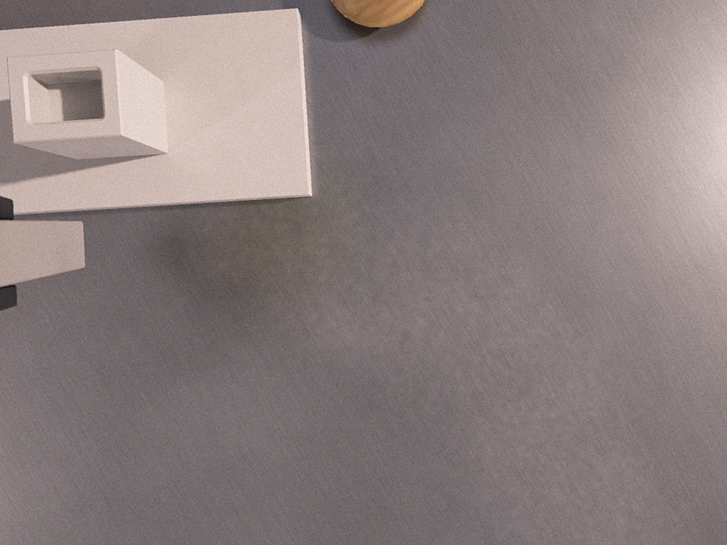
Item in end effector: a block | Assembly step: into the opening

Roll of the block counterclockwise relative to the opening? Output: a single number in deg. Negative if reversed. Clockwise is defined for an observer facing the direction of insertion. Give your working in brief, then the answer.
Across its tip, its midline runs from x=45, y=224 to x=47, y=265
Matched to the opening, that would run from x=44, y=224 to x=48, y=265
So it's rolled about 2° clockwise
So: -2
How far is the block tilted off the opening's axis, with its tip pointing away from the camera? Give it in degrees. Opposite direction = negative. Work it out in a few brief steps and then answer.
Tip at x=46, y=245
20 mm back along its center line: x=16, y=248
If it were straight, that would be at x=2, y=246
The difference has a component of 13.1 px towards the camera
At about 4.44 px/mm, that's 13.1 / 4.44 = 3.0 mm
Its tail end leans asin(3.0 / 20) = 9° that way, so its tip points away from the camera
So: 9
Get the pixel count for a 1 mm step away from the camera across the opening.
3.8
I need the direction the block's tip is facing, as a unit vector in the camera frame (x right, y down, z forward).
[-0.11, -0.07, 0.99]
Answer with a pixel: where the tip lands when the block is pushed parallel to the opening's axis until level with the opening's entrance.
x=61, y=245
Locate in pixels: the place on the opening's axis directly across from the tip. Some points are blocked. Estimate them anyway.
x=48, y=89
